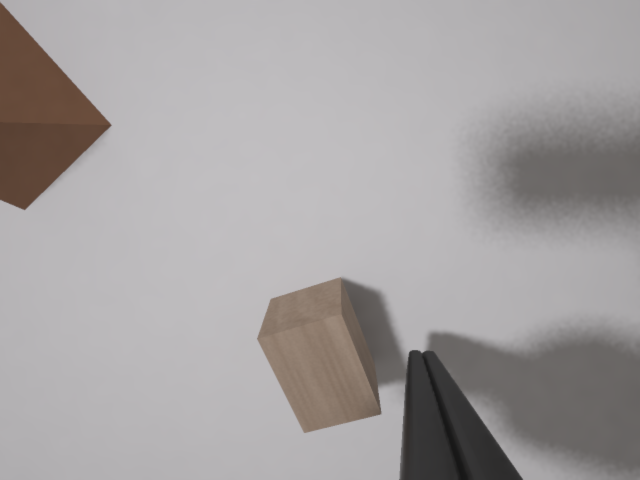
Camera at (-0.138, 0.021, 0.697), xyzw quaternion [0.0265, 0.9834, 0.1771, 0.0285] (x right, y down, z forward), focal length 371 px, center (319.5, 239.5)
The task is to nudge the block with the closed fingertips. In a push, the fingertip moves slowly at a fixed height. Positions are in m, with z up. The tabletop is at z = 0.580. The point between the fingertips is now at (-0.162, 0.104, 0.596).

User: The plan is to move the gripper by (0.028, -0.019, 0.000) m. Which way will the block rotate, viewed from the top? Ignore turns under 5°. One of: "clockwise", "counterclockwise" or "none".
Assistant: counterclockwise

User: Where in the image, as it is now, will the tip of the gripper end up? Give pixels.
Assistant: (330, 316)

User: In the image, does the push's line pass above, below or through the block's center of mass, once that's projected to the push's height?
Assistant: Above it
